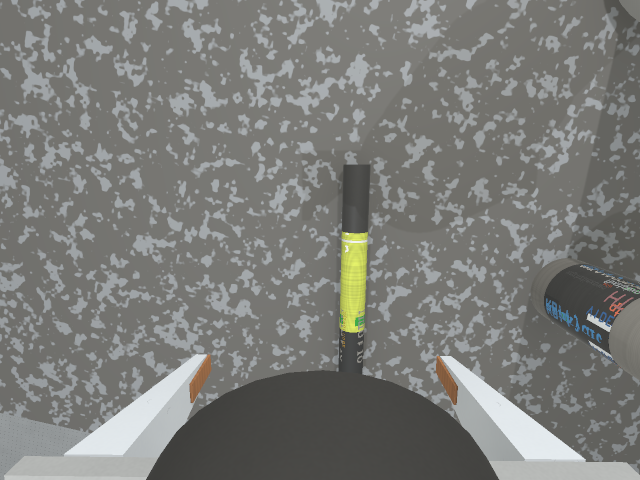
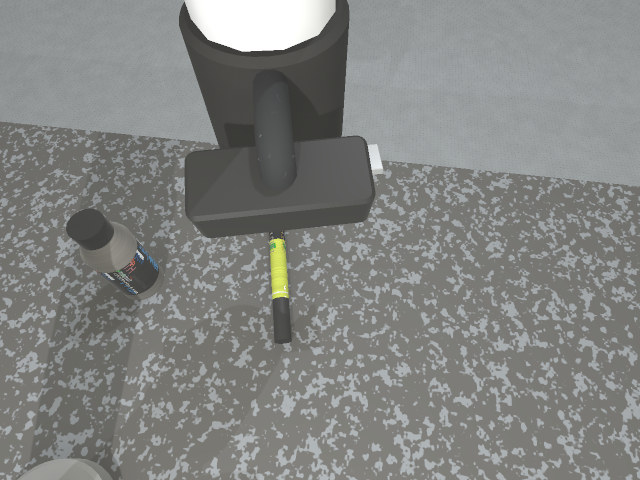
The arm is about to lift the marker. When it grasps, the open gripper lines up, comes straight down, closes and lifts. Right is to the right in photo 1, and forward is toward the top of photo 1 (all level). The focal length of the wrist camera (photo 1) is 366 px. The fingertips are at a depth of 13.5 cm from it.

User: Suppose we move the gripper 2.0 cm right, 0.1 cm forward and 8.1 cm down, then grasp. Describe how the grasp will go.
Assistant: The fingers miss it, and close on air.
